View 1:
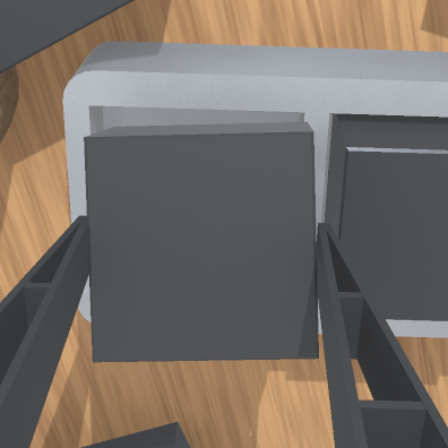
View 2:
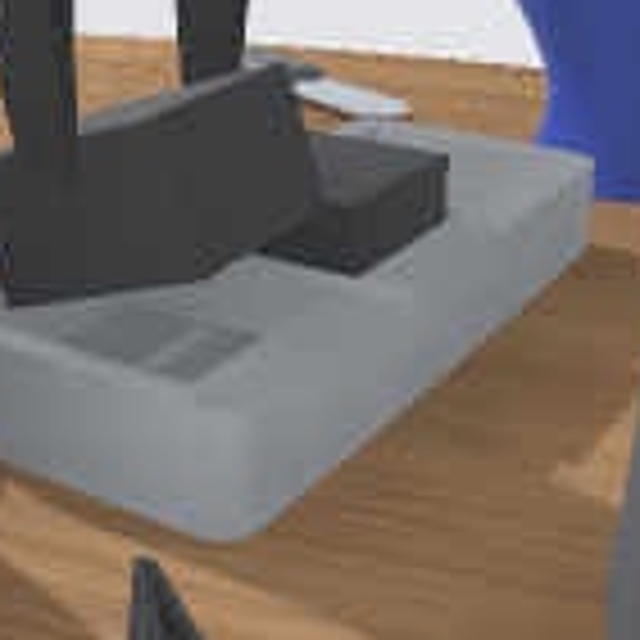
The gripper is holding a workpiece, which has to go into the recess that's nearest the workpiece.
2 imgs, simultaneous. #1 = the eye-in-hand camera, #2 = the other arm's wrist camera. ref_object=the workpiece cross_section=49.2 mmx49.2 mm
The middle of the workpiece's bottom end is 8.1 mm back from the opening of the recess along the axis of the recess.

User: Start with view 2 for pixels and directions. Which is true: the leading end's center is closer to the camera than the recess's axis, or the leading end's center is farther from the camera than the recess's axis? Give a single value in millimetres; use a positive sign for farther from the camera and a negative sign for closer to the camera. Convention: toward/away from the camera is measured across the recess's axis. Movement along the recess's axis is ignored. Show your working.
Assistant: View 2: leading end at (170, 256), recess at (157, 301)
View 1: leading end at (213, 219), recess at (196, 204)
Let g be the gap along the axis, d the offset away from view 2's camera, and s the offset to the right in view 2
s ≈ 2.9 mm
In view 2 it looks 9.1 mm out along the axis: 0.92 g + 0.38 d = 9.1
In view 1 it looks 3.2 mm out along the axis: 0.49 g - 0.61 d + 0.62 s = 3.2
Solving: g = 8.1 mm, d = 4.2 mm
Answer: 4.2

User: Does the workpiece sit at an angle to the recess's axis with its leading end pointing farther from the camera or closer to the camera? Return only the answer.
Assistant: closer

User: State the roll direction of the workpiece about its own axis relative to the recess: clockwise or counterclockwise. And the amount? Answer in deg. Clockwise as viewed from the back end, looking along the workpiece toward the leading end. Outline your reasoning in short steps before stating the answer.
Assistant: Across its leading end, its midline runs from (81, 271) to (269, 239)
Matched to the recess, that would run from (86, 269) to (265, 242)
So it's rolled about 4° counterclockwise
Answer: counterclockwise, 4°

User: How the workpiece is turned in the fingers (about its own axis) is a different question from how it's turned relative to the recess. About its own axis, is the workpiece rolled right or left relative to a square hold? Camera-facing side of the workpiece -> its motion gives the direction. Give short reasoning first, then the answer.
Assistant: Across its leading end, its midline runs from (81, 271) to (269, 239)
Square in the fingers, that would run from (85, 269) to (266, 242)
So it's rolled about 3° right
Answer: right

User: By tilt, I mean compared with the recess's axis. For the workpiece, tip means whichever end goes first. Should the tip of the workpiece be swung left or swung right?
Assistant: It should be swung left.

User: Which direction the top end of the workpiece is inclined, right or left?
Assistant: It is inclined to the left.

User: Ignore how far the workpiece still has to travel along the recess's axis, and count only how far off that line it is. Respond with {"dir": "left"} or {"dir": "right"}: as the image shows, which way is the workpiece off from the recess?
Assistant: {"dir": "right"}

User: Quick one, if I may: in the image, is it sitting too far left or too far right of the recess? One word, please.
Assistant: right
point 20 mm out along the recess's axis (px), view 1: (189, 244)
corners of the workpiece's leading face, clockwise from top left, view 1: (117, 129), (304, 124), (309, 309), (124, 313)
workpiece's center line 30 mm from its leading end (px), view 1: (202, 248)
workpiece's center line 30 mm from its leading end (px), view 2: (125, 115)
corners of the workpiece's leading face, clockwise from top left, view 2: (12, 310), (142, 237), (323, 204), (206, 280)
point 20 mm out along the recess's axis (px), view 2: (155, 207)
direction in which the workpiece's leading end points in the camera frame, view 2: [0.32, 0.92, 0.21]
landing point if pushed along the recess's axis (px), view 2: (171, 293)
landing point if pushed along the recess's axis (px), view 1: (215, 204)

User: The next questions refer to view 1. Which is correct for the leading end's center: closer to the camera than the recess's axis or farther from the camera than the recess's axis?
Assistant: closer

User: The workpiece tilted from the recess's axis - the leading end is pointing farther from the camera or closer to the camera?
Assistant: farther

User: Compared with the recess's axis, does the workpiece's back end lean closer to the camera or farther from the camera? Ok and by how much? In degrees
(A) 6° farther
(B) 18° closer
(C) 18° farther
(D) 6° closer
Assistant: B

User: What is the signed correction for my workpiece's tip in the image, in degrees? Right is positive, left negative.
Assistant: -4°

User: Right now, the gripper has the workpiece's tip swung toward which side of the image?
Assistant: Right
